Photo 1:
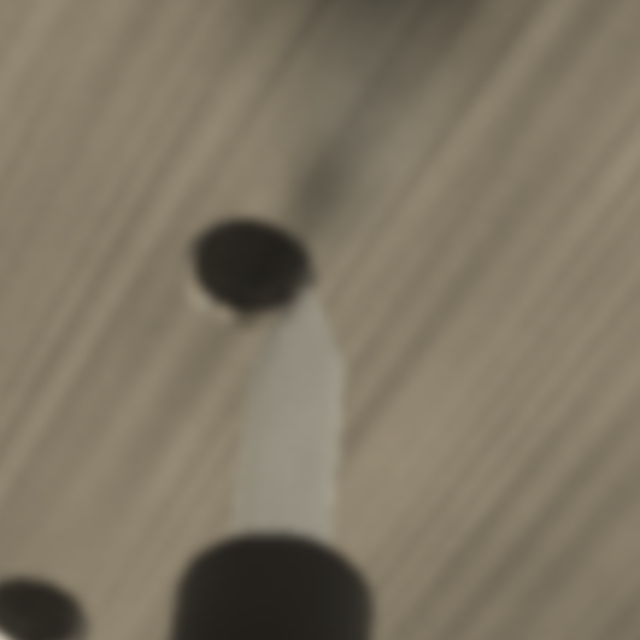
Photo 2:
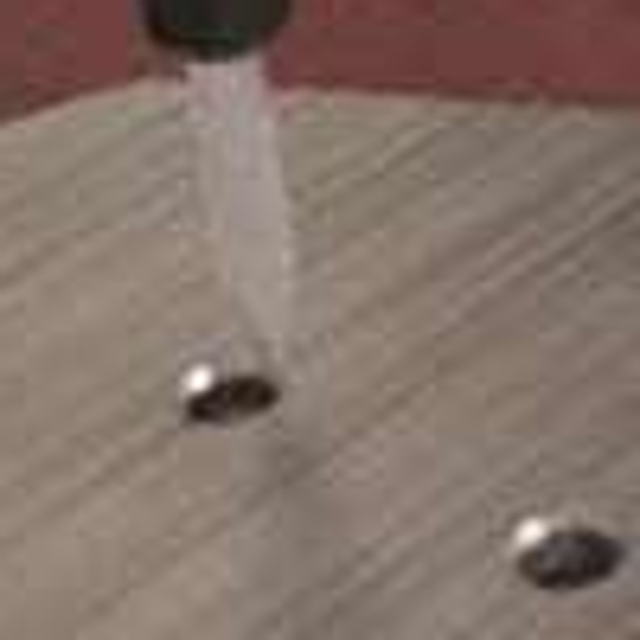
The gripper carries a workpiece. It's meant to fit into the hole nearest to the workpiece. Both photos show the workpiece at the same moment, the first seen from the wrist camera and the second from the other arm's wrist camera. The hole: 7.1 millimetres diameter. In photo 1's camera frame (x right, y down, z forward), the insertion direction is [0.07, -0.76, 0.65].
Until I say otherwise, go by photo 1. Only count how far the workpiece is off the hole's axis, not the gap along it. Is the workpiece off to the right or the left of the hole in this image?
The right
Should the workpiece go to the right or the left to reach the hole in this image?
The left
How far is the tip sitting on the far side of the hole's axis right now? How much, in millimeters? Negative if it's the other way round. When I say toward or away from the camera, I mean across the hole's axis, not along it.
-1.1
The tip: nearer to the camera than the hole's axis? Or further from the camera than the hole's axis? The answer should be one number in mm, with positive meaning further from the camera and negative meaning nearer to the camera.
-1.1
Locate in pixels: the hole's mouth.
(247, 274)
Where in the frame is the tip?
(305, 291)
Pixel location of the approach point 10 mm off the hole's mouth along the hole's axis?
(228, 368)
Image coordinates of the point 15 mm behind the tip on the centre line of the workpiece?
(290, 440)
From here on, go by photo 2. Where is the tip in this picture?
(273, 366)
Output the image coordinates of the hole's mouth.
(228, 393)
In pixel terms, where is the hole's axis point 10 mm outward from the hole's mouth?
(204, 280)
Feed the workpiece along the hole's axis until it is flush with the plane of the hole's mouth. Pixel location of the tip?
(278, 392)
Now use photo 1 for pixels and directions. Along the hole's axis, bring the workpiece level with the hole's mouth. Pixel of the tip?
(309, 271)
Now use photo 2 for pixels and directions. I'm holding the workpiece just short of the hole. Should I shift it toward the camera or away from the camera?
I should shift it away from the camera.
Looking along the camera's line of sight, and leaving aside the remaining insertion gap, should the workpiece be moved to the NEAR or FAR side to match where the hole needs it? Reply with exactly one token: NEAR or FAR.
FAR
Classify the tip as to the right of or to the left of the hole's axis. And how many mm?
3.7 mm right
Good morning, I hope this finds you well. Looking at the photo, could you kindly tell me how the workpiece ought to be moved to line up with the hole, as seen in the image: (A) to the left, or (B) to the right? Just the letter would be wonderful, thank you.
A
